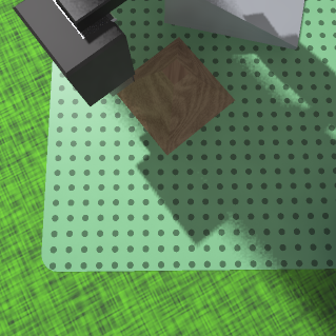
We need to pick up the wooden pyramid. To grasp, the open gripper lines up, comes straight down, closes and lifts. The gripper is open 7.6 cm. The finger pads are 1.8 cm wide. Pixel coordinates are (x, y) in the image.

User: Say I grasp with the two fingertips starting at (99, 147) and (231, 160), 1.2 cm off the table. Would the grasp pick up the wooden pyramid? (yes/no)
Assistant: no
